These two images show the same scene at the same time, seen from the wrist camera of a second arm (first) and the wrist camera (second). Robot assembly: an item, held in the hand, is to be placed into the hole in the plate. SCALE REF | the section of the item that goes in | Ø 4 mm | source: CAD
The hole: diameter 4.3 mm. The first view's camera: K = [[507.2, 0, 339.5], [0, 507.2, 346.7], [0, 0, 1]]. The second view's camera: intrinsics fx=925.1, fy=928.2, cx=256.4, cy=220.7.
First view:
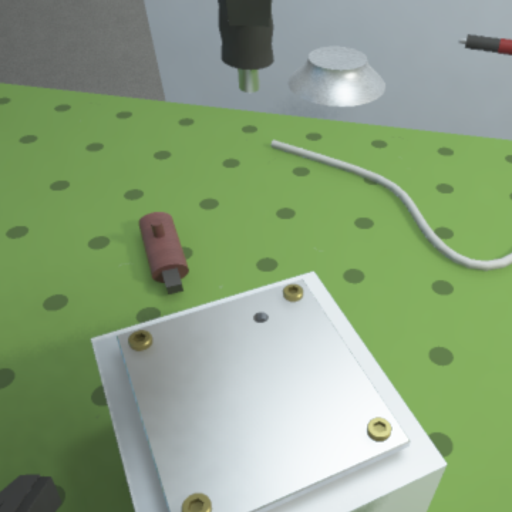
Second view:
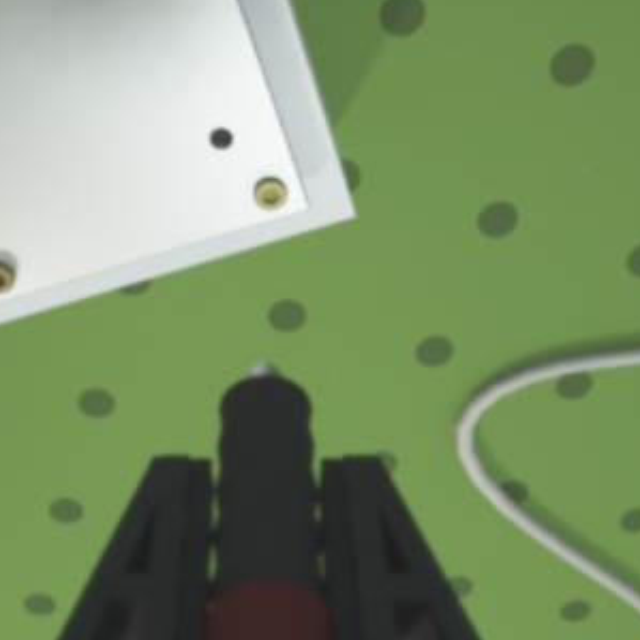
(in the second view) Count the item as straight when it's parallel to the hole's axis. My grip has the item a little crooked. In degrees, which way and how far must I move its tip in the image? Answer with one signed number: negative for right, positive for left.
1.6°
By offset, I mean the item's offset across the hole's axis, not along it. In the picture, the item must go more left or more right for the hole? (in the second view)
More left
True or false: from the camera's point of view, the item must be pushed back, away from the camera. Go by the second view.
False
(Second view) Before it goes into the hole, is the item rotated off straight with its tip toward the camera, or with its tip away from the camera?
It's rotated with its tip toward the camera.
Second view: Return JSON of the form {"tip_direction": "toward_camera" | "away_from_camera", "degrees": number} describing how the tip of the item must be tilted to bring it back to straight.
{"tip_direction": "away_from_camera", "degrees": 2.4}
